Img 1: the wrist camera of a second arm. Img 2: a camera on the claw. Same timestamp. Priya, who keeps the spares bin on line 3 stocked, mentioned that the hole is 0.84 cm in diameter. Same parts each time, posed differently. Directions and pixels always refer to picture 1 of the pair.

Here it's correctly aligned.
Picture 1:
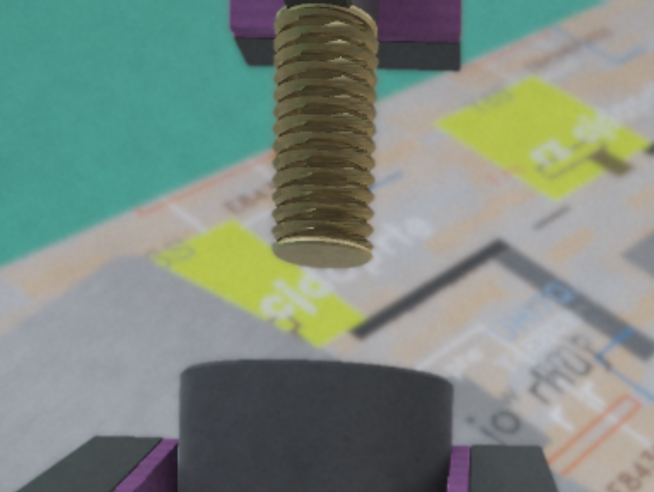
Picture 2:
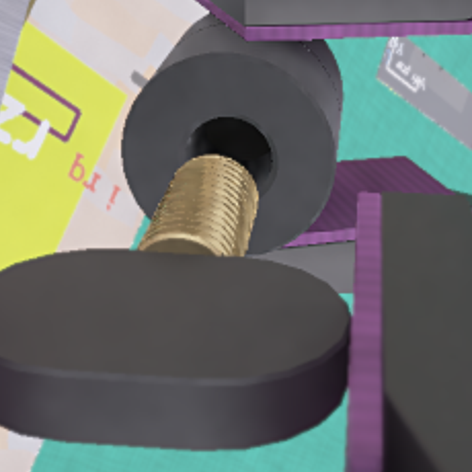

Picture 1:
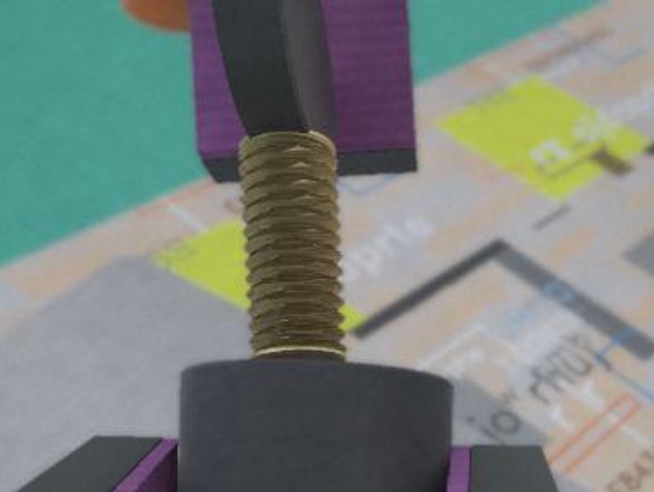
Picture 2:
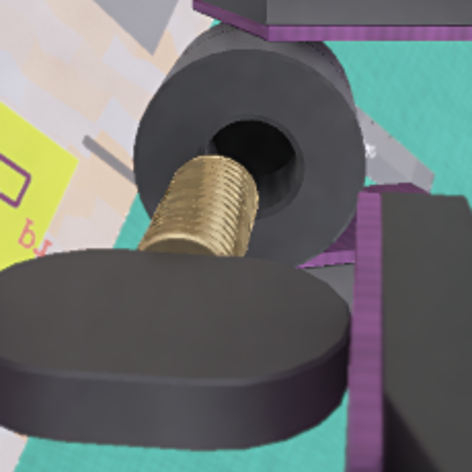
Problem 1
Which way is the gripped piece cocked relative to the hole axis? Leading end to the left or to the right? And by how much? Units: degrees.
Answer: 4 degrees right
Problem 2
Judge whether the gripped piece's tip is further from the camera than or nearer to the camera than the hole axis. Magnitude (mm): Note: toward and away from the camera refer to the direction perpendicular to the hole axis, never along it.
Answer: 3.4 mm further

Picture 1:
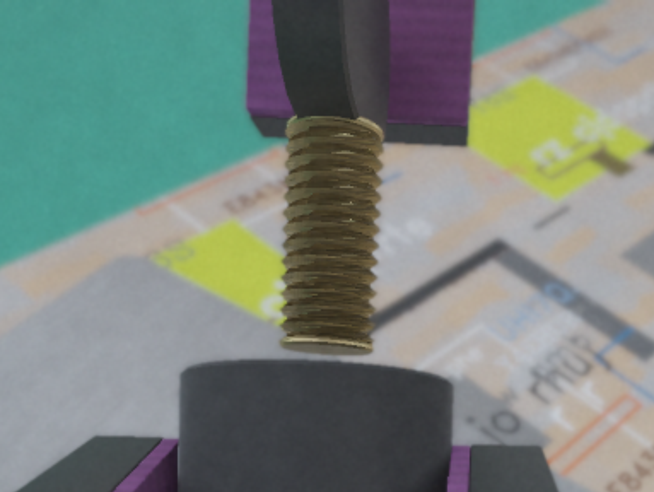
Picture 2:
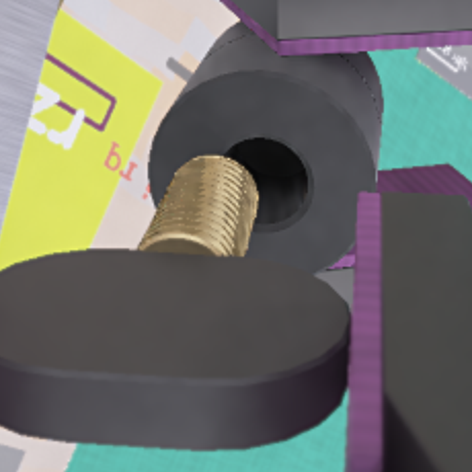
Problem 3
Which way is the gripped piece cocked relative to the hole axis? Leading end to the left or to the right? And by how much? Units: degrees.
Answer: 1 degree left
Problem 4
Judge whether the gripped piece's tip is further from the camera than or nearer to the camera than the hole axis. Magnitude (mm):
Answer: 3.7 mm further

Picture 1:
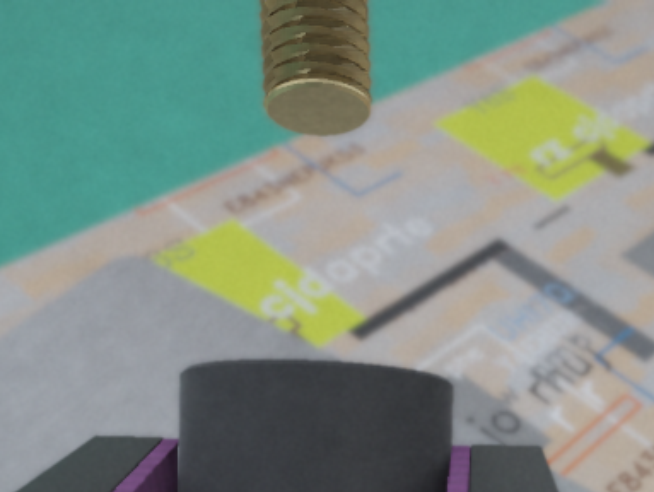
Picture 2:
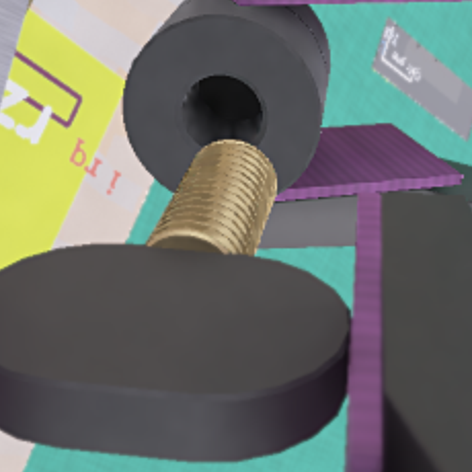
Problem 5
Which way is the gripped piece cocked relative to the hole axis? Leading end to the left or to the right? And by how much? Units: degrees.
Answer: 3 degrees right
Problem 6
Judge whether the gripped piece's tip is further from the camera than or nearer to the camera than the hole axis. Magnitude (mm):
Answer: 3.6 mm nearer

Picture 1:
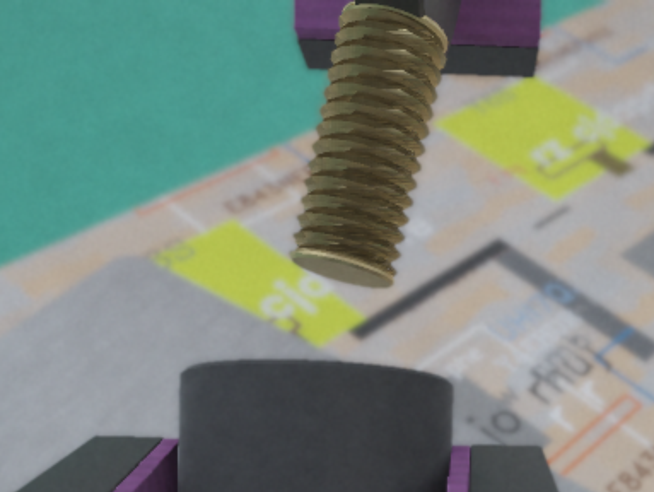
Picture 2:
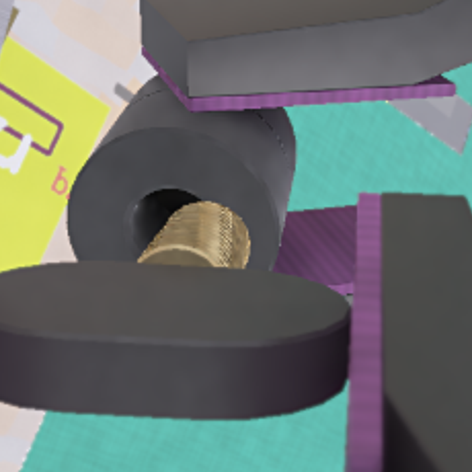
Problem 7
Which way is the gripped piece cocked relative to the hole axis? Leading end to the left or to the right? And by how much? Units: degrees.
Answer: 11 degrees left
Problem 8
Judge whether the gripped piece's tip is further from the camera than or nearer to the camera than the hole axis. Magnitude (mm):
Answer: 4.6 mm nearer
